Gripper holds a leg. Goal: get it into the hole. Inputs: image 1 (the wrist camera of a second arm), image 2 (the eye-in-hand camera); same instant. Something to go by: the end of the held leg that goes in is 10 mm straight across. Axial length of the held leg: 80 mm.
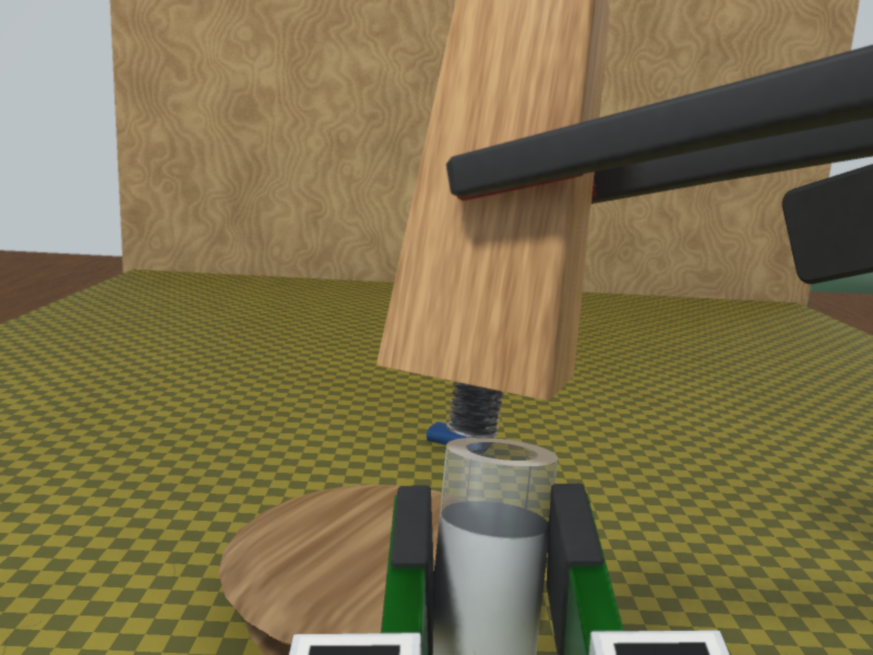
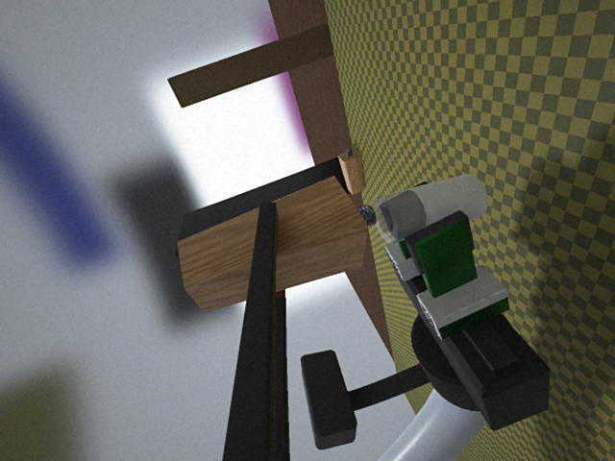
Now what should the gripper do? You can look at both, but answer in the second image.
Swing the leg's rear end 4.4 deg toward the top of the picture, pivoting on its tip. Move the leg 4.0 mm toward the bottom of the picture and 4.4 mm to the near side. Then guide it straight in.
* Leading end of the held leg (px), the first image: (471,430)
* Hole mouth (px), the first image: (501,450)
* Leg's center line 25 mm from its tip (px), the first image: (492,299)
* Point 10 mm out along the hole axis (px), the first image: (507,398)
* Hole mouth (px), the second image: (384,220)
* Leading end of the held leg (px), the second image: (371,214)
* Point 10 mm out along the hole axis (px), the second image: (363,225)
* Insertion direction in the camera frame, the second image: [0.95, -0.25, 0.18]
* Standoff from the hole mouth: 3.1 mm
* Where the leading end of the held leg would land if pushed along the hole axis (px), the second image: (378,212)
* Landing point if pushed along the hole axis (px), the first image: (470,447)
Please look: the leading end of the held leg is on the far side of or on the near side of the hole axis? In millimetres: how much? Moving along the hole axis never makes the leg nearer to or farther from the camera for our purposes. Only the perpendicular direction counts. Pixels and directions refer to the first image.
0.2 mm to the far side
